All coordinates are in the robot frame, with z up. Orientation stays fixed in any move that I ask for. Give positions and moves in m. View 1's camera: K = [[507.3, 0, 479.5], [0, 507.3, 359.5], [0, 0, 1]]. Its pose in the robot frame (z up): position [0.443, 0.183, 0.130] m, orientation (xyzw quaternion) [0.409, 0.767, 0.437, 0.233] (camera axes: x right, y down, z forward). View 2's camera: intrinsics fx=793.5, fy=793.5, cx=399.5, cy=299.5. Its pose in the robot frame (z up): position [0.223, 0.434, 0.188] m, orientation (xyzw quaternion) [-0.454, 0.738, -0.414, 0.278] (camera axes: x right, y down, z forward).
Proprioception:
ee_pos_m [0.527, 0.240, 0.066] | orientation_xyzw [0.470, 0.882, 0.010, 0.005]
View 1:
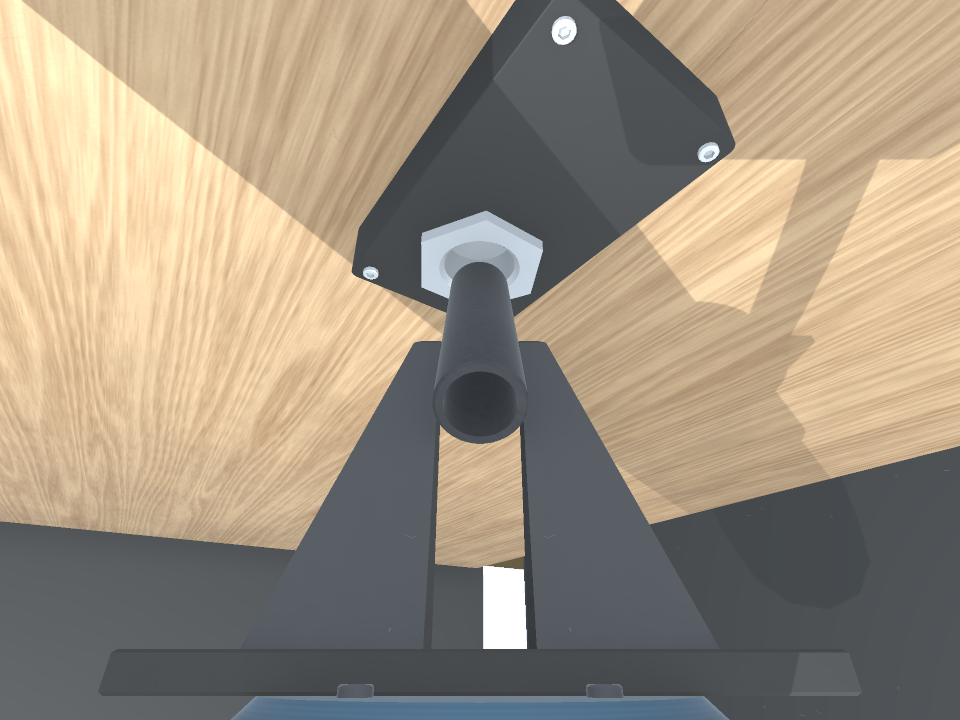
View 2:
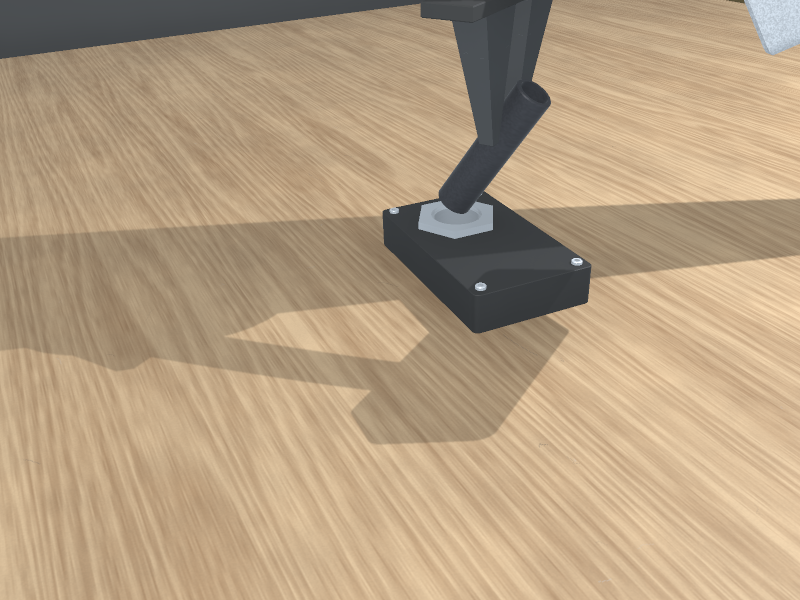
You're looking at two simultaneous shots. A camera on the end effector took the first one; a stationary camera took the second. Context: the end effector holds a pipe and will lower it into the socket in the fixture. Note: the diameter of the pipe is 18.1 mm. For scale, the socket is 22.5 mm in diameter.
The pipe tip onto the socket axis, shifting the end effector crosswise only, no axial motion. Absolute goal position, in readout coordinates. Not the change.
[0.526, 0.239, 0.066]
